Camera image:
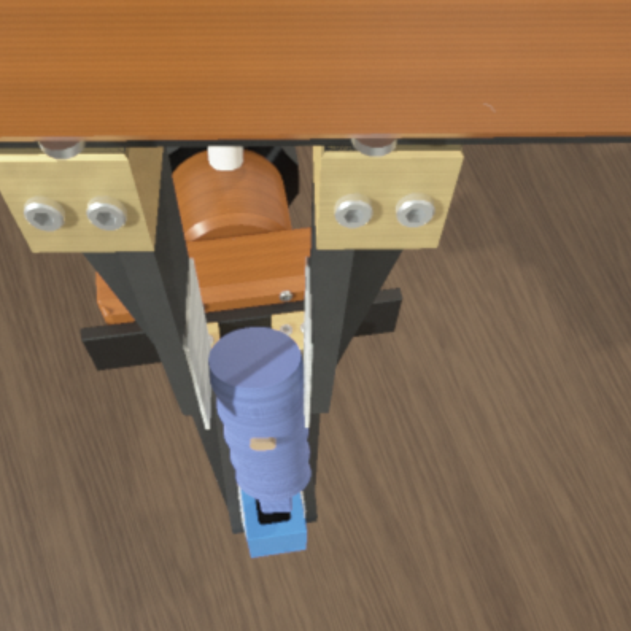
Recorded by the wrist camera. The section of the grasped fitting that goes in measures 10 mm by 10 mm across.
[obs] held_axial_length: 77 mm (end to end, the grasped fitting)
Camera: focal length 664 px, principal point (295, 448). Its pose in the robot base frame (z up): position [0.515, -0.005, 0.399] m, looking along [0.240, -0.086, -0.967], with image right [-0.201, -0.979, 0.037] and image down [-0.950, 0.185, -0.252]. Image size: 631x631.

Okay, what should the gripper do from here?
Tilt the grasped fitting's rear end 2° right and 5° to the near side, pivoting on its tip. Twist it 8° counterclockwise, as seen from its rear end. Shift the grasped fitting 1.7 mm left. Then slide it straight in.

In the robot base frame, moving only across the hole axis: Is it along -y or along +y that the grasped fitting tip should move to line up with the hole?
+y

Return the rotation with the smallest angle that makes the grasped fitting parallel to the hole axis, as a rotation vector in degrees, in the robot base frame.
[2, -5, 0]

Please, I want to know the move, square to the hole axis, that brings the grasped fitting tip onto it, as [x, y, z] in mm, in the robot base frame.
[-0.2, 1.7, 0.0]

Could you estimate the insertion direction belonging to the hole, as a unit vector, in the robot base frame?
[-0.16, 0.00, -0.99]

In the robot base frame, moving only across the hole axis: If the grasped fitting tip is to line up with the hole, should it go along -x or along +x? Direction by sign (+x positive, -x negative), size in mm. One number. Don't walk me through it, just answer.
-0.2
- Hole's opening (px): (273, 507)
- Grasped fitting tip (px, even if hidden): (277, 498)
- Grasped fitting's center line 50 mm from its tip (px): (264, 419)
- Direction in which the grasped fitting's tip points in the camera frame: [0.04, 0.48, 0.88]
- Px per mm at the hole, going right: 3.0
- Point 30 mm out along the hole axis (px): (270, 475)
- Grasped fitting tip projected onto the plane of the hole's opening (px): (277, 505)
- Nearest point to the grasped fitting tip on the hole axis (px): (272, 500)
